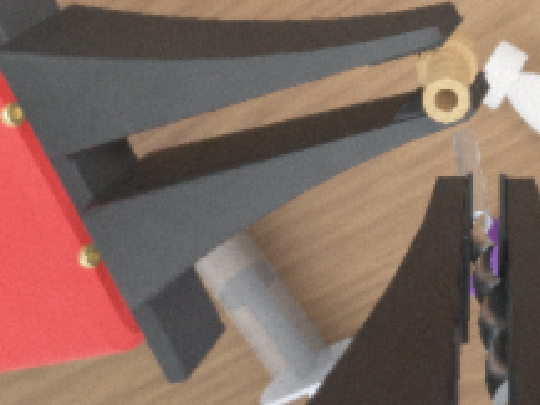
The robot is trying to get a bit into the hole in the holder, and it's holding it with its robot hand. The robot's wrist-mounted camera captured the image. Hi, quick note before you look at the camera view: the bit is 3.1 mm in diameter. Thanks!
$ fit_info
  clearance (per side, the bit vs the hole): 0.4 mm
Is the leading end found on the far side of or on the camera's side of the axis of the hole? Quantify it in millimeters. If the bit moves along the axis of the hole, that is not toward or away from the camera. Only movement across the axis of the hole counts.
Camera's side, 3.5 mm
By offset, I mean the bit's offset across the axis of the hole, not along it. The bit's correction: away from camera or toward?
Away from the camera.
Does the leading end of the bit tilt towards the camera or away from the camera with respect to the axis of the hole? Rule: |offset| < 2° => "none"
none
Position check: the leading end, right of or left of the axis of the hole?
Right
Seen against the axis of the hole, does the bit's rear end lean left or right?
Right
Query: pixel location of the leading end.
(464, 137)
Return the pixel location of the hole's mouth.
(446, 100)
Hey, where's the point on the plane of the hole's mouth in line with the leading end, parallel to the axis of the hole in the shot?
(463, 80)
